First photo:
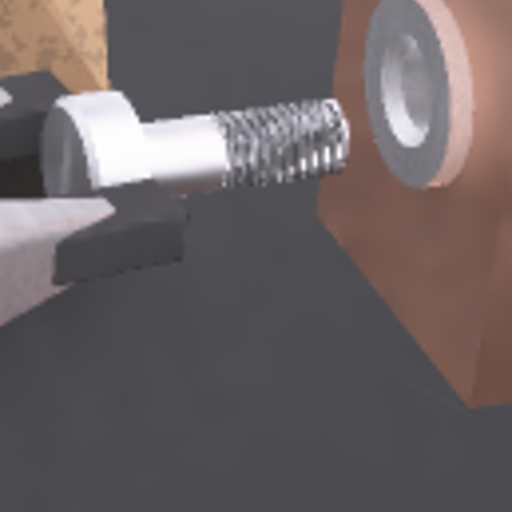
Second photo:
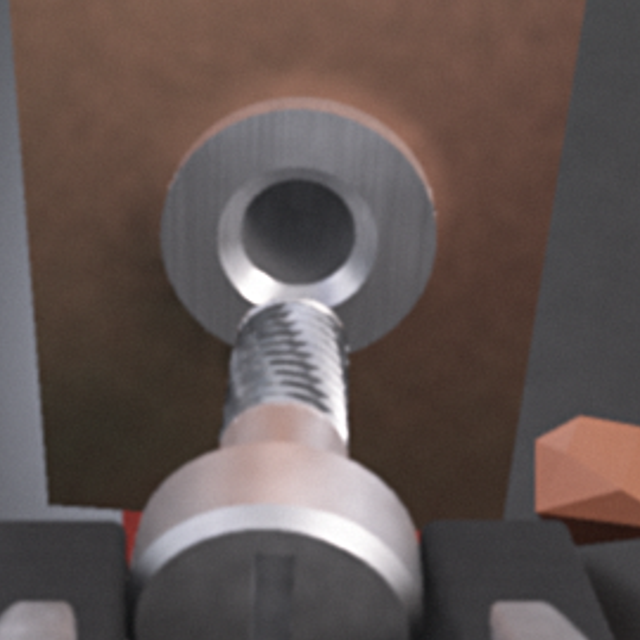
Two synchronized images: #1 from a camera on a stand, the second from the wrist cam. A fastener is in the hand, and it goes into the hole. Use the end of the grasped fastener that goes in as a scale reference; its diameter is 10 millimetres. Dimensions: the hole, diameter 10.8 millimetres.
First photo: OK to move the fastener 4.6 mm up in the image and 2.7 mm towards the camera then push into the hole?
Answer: Yes. It's already straight, so go ahead.
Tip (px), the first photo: [334, 135]
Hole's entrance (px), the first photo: [406, 90]
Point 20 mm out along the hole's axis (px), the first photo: [262, 107]
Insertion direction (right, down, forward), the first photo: [0.94, -0.13, 0.31]
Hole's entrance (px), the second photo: [296, 242]
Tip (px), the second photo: [290, 343]
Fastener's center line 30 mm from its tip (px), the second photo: [275, 565]
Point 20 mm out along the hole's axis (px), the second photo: [285, 348]
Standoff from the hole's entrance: 9.5 mm
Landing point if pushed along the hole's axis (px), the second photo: [295, 294]
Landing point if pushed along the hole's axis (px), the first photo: [401, 127]
